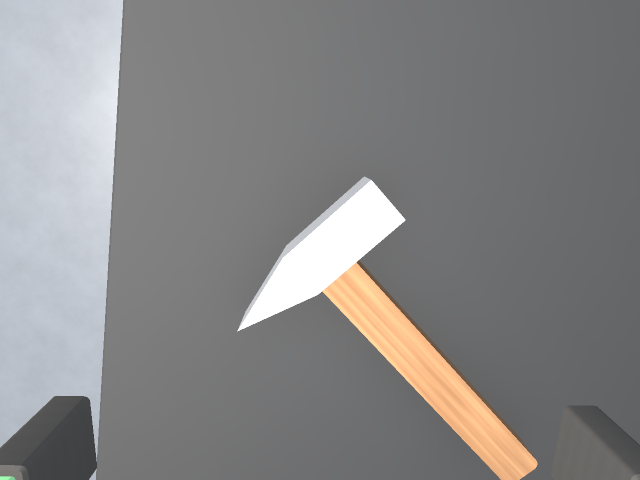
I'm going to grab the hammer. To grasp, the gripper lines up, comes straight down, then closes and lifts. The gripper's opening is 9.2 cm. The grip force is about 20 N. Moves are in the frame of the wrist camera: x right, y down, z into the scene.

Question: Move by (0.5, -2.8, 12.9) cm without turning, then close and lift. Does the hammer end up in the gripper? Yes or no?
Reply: Yes
